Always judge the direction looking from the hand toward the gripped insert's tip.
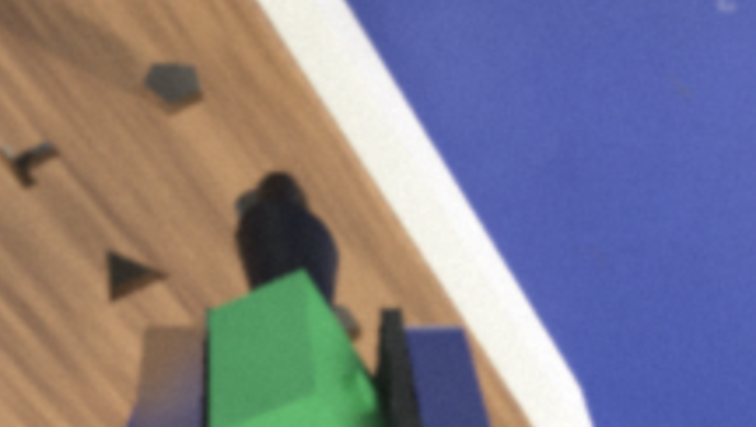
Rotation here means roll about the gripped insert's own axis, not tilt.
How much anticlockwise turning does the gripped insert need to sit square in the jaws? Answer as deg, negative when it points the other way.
-29
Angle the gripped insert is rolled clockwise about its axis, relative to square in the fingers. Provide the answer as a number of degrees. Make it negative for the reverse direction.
-29
